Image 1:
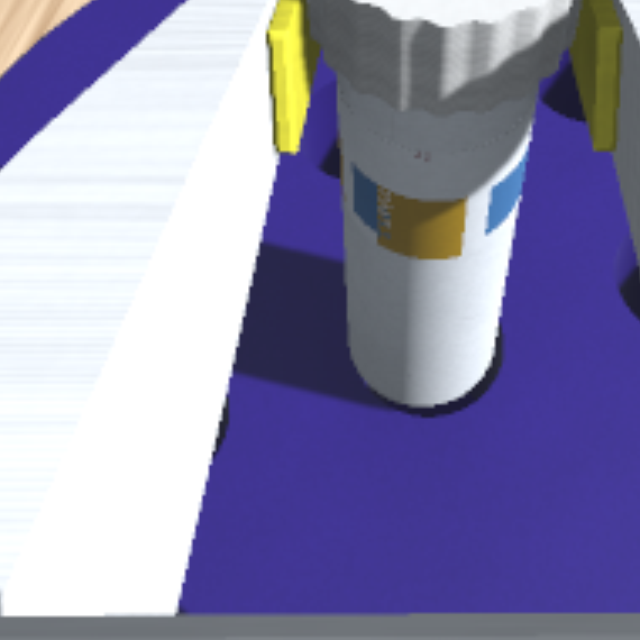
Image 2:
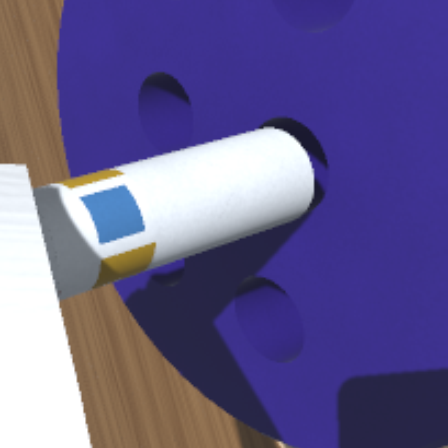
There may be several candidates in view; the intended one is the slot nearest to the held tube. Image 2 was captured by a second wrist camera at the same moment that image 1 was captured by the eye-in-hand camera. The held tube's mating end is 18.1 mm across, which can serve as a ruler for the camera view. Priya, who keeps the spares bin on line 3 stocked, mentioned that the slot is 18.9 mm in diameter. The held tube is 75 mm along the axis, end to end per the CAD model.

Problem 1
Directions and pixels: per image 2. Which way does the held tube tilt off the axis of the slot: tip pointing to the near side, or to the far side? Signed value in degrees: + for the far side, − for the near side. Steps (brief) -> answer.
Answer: If it were straight, the held tube would be seen about 47° from end-on
It's seen about 44° from end-on
Its back end leans 47 - 44 = 3° to the near side, so its tip points to the far side
So: +3
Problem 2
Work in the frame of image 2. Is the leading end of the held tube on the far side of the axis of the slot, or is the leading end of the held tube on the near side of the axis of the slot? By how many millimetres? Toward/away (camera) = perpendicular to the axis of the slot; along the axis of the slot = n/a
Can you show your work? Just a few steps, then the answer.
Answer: Image 2: tip at [277, 174], slot at [286, 166]
Image 1: tip at [421, 338], slot at [429, 344]
Let g be the gap along the axis, d the offset away from image 2's camera, and s the offset downward in image 2
s ≈ 0.9 mm
In image 2 it looks 2.0 mm out along the axis: 0.72 g + 0.7 d = 2.0
In image 1 it looks -0.9 mm across the axis (right is positive): -0.75 d - 0.67 s = -0.9
Solving: g = 2.4 mm, d = 0.4 mm
So: far side, 0.4 mm
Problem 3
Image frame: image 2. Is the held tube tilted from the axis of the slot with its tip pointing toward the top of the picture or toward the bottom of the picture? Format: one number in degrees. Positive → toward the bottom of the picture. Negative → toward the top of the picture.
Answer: +1
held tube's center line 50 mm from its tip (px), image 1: [436, 103]
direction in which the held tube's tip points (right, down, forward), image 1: [-0.04, 0.63, 0.78]
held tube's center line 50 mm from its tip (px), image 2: [54, 241]
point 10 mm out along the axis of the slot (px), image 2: [247, 179]
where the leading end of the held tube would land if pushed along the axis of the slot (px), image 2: [286, 171]
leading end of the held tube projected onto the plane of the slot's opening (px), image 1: [422, 347]
